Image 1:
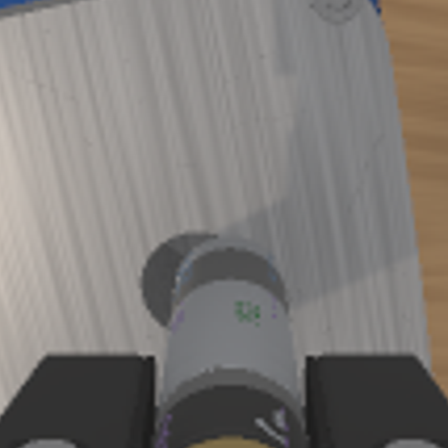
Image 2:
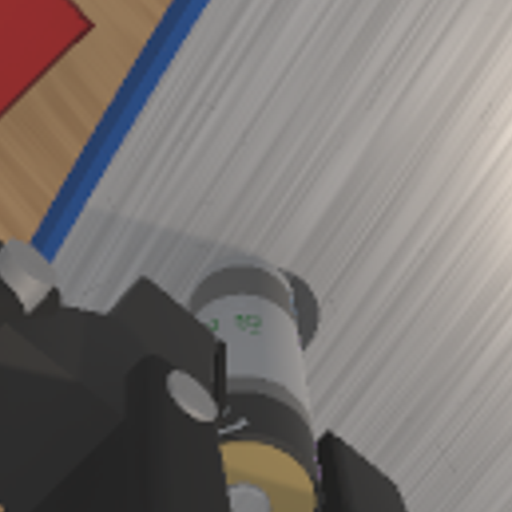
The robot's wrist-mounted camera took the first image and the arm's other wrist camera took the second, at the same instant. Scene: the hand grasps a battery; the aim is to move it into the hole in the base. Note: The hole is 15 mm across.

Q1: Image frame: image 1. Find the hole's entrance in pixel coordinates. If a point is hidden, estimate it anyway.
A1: [197, 286]

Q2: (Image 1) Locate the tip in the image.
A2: [230, 287]

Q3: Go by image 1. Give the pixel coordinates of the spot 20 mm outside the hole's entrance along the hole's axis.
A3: [191, 350]

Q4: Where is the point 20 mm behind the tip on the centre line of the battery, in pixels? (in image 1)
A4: [230, 352]

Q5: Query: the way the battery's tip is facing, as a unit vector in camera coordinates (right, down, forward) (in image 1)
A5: [0.01, -0.35, 0.94]

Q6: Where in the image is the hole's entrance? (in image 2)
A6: [265, 317]

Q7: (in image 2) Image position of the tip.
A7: [241, 302]

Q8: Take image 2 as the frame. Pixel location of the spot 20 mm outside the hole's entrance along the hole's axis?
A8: [270, 379]

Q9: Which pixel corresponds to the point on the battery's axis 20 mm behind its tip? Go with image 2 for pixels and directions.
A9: [241, 363]

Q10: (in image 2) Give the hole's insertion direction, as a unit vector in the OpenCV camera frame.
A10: [0.01, -0.35, 0.94]

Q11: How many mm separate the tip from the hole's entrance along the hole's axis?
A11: 1.3 mm

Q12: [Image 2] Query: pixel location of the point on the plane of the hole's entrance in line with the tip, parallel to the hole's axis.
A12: [241, 299]

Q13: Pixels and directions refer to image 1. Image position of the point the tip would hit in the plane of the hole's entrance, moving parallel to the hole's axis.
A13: [230, 283]

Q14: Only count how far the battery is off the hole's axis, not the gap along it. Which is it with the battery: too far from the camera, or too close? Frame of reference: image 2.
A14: Too close to the camera, 2.8 mm.

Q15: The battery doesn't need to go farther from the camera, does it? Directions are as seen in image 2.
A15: Yes, it does.
